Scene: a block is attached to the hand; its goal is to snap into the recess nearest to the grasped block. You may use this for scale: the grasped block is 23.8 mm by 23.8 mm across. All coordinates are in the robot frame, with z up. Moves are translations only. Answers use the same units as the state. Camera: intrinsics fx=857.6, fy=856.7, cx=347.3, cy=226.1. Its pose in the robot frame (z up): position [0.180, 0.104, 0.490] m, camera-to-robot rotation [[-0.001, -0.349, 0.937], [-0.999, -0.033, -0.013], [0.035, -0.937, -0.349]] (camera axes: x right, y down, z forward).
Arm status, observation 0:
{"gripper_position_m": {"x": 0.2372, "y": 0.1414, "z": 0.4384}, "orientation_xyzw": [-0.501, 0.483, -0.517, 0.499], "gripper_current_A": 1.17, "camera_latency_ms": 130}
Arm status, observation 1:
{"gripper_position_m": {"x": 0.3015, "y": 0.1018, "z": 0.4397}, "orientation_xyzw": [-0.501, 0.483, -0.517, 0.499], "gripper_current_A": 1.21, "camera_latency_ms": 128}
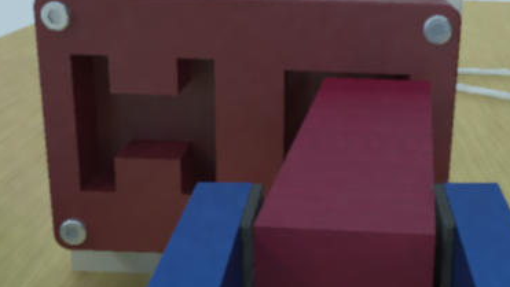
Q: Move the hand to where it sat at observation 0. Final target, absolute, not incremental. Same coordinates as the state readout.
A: {"x": 0.2372, "y": 0.1414, "z": 0.4384}
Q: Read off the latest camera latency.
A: 128 ms
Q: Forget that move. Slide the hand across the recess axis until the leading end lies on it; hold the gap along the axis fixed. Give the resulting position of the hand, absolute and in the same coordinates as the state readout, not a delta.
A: {"x": 0.3015, "y": 0.1089, "z": 0.4380}
